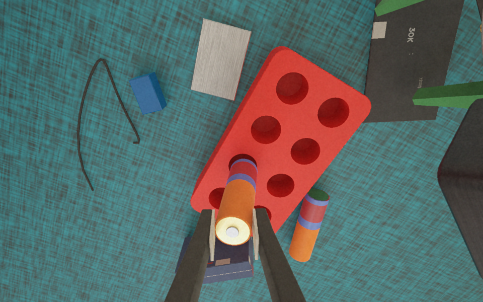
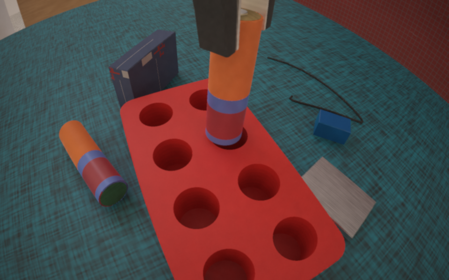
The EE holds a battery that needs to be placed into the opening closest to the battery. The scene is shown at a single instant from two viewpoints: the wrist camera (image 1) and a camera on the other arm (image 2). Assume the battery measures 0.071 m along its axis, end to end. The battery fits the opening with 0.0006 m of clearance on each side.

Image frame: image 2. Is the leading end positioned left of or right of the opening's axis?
Left
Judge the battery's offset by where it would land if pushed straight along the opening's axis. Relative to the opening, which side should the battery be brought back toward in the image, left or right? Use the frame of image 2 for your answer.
Right
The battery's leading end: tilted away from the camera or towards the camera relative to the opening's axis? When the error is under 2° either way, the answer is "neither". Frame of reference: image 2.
Towards
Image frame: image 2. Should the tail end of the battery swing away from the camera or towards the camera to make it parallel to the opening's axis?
Towards
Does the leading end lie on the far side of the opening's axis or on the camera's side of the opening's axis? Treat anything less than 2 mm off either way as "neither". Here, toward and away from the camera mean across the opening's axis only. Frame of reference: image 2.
neither
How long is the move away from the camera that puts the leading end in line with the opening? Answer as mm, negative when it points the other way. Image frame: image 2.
-0.8
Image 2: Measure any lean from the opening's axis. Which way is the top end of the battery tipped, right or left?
It's tipped right.
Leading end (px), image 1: (243, 170)
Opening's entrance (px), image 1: (242, 166)
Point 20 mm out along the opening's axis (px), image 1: (242, 179)
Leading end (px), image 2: (223, 132)
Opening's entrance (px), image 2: (228, 134)
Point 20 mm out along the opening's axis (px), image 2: (231, 109)
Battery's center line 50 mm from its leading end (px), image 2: (233, 54)
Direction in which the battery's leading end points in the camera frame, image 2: [-0.09, 0.69, 0.72]
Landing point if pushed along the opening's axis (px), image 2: (223, 133)
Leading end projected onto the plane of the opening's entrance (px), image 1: (244, 170)
